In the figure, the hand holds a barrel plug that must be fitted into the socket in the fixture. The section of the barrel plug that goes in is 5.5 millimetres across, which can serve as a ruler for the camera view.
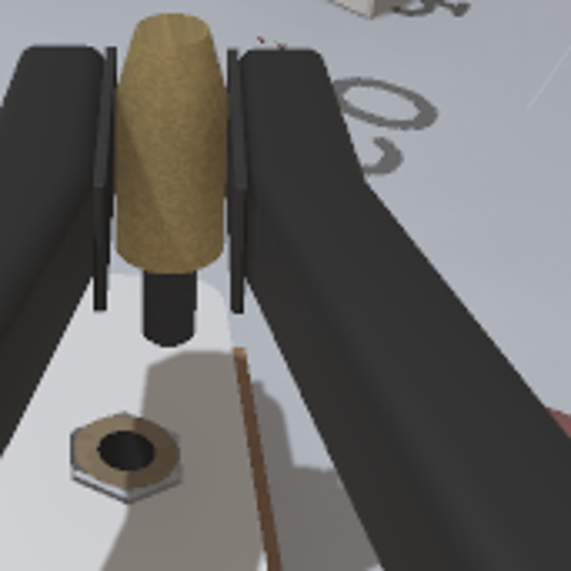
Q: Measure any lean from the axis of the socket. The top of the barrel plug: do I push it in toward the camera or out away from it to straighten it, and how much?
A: In toward the camera, 2 degrees
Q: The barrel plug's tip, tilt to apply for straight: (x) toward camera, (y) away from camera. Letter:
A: y
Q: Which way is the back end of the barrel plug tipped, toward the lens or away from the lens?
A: Away from the lens
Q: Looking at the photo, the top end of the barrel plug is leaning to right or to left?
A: left
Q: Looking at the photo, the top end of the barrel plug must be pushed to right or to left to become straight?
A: right
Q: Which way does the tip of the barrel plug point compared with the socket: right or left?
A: Right
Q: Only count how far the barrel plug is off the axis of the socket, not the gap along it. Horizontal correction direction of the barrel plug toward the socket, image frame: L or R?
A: L
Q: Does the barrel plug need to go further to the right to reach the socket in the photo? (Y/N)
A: N
